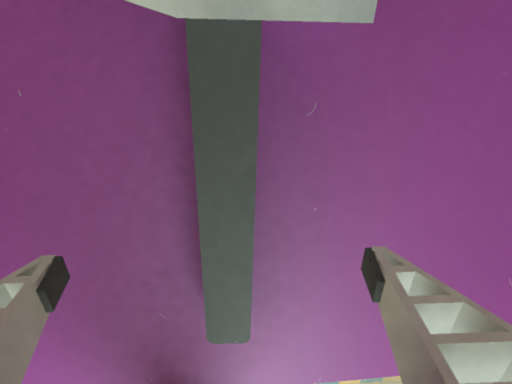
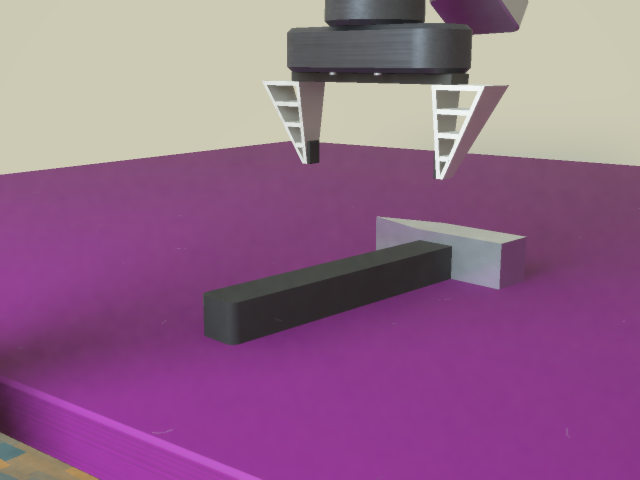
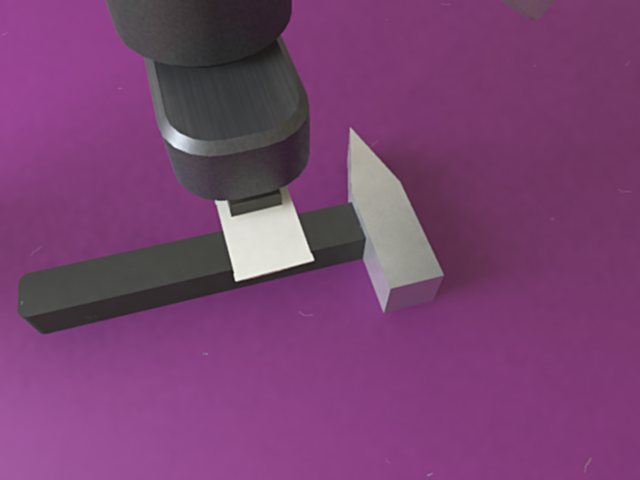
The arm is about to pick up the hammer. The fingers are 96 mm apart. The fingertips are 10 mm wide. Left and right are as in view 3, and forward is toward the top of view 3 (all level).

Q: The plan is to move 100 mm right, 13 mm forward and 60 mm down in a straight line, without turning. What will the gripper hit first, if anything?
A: The hammer
